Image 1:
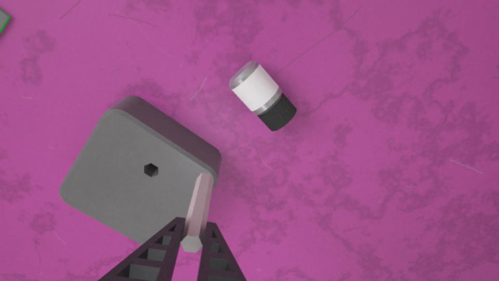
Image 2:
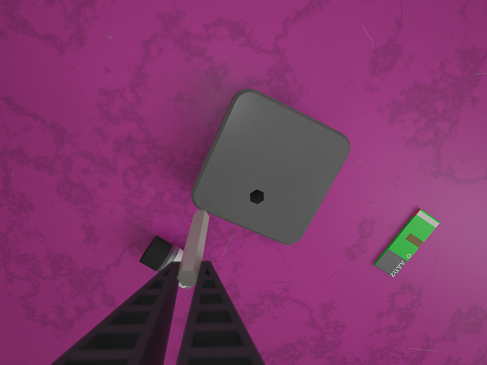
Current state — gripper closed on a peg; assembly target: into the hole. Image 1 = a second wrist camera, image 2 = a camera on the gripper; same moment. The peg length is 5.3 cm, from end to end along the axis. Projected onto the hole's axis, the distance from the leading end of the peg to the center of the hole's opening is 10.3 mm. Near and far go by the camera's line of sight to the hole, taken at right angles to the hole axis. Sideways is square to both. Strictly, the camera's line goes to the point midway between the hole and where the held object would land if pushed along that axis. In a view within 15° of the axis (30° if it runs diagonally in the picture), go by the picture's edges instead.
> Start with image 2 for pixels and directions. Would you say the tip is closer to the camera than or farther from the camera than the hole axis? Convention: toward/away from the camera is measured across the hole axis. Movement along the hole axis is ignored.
Farther
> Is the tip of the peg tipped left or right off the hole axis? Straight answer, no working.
Right
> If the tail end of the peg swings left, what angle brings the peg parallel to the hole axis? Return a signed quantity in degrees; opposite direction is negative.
-2
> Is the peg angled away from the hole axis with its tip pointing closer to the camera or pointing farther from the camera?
Closer
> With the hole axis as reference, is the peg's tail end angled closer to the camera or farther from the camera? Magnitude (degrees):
Farther, 4 degrees
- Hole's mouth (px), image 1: (151, 170)
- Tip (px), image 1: (205, 179)
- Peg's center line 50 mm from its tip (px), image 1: (192, 238)
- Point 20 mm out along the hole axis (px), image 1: (139, 189)
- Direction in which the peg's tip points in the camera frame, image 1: [-0.03, -0.34, 0.94]
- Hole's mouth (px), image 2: (257, 196)
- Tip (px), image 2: (201, 216)
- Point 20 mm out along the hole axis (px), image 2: (261, 208)
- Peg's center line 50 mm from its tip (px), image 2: (188, 272)
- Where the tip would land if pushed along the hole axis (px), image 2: (202, 209)
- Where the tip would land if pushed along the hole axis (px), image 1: (207, 169)
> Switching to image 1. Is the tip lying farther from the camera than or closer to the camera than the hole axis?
Closer
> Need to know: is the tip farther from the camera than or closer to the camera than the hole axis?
Closer
